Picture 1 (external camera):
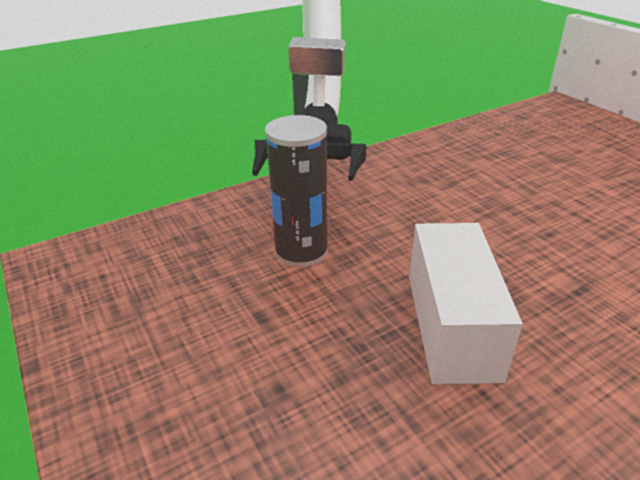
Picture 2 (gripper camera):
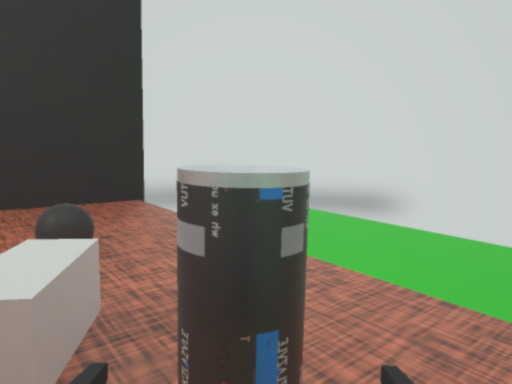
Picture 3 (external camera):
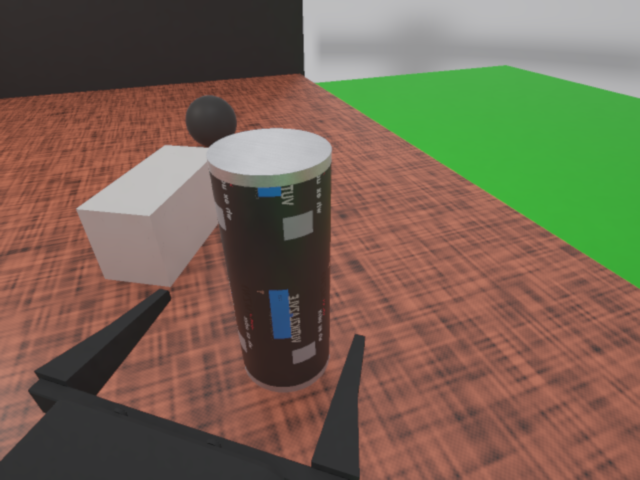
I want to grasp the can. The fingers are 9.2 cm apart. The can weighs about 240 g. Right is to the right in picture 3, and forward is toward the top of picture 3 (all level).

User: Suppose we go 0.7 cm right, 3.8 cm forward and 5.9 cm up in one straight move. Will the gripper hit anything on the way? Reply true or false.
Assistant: false
